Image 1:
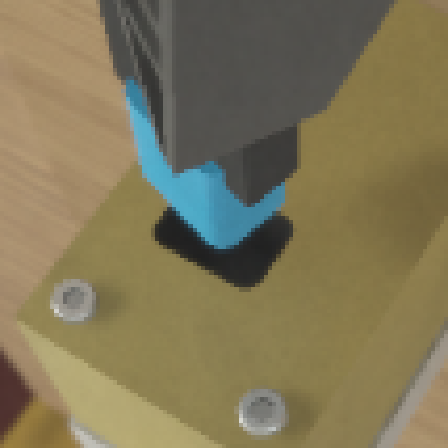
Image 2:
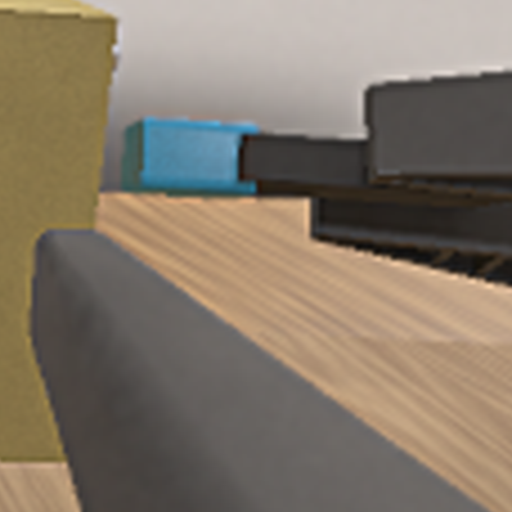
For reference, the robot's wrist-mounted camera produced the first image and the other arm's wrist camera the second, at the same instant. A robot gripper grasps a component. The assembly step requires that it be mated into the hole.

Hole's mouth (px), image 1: (223, 230)
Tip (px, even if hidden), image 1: (213, 185)
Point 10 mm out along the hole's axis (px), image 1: (213, 188)
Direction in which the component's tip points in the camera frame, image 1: [0.01, 0.61, 0.79]
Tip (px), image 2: (132, 155)
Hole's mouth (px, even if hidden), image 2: (64, 151)
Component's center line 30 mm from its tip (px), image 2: (325, 168)
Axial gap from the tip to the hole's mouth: 10.6 mm
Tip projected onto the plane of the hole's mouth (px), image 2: (64, 152)
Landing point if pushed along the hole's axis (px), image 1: (224, 230)
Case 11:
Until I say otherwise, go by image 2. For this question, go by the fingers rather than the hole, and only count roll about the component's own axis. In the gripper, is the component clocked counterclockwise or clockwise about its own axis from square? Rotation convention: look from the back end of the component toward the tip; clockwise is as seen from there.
Counterclockwise
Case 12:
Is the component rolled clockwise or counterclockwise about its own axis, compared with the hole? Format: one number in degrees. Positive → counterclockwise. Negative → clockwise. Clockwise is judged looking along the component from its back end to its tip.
-15.6
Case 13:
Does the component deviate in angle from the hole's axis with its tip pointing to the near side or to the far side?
Far side
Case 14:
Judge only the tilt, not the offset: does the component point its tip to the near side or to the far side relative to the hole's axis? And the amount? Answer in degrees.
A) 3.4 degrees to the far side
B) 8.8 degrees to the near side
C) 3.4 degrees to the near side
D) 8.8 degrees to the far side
A
